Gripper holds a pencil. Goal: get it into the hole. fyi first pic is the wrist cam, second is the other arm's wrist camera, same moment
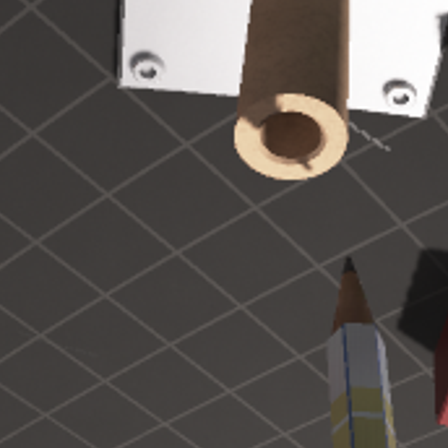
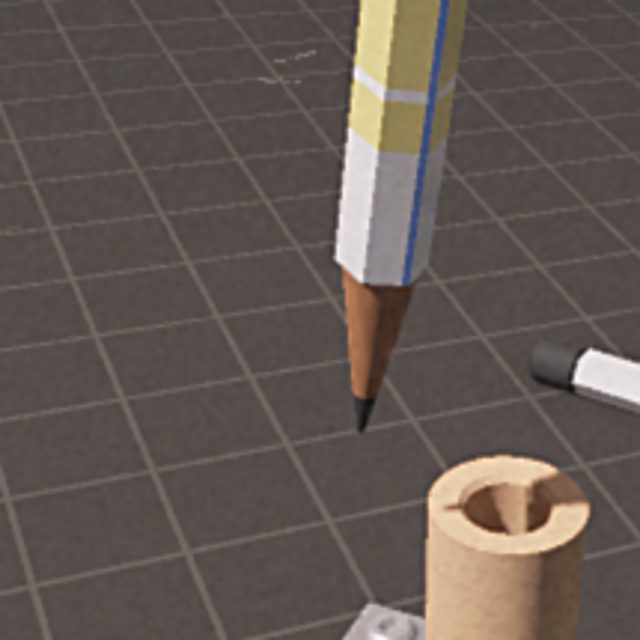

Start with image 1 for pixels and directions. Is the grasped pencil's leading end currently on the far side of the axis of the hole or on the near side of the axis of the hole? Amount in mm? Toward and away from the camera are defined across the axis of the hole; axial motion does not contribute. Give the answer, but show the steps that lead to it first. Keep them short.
Image 1: leading end at (348, 258), hole at (290, 138)
Image 2: leading end at (360, 430), hole at (508, 503)
Let g be the gap along the axis, d the offset away from image 1's camera, and s the offset to the right in image 1
s ≈ 8.4 mm
In image 1 it looks 16.0 mm out along the axis: 0.63 g + 0.78 d - 0.03 s = 16.0
In image 2 it looks -13.3 mm across the axis (right is positive): -0.98 d - 0.22 s = -13.3
Solving: g = 11.3 mm, d = 11.7 mm
So: 11.7 mm to the far side

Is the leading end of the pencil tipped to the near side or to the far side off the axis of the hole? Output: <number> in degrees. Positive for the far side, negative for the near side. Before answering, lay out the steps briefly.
If it were straight, the pencil would be seen about 44° from end-on
It's seen about 37° from end-on
Its tail end leans 44 - 37 = 7° to the near side, so its leading end points to the far side
So: +7
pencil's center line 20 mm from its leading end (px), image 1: (356, 354)
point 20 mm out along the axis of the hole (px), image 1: (284, 238)
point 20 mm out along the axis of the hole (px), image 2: (520, 321)
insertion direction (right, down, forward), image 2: [-0.09, 0.81, 0.58]
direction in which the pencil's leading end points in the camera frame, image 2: [-0.20, 0.75, 0.63]
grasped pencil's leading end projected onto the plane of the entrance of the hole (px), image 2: (361, 531)
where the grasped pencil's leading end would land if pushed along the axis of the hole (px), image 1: (349, 203)

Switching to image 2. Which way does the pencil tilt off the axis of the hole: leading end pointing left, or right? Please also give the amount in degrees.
6° left

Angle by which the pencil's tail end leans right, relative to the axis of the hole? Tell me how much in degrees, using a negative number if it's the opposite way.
+6

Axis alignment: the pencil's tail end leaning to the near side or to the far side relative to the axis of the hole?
near side

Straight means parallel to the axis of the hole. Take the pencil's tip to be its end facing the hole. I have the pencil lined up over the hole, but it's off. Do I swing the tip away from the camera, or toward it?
Toward the camera.
